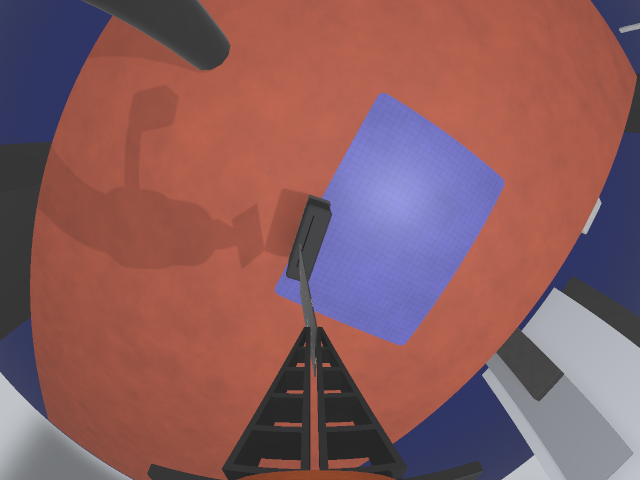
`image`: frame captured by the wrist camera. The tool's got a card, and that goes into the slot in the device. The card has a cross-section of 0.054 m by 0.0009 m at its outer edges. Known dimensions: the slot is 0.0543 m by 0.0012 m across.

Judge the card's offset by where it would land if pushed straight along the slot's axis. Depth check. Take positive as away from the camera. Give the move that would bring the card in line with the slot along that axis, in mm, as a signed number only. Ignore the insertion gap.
-12.0
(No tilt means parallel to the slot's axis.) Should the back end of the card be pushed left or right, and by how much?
Left, 10°
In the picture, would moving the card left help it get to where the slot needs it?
No
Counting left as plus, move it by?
-1.5 mm
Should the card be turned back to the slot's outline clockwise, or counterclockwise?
clockwise
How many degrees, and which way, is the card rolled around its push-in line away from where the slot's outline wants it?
18° counterclockwise.
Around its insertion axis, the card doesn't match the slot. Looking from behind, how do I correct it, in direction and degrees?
Clockwise by 18°
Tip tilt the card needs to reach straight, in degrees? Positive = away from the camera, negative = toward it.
+15°
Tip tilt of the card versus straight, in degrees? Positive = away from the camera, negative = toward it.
-15°
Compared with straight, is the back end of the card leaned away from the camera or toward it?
Away from the camera
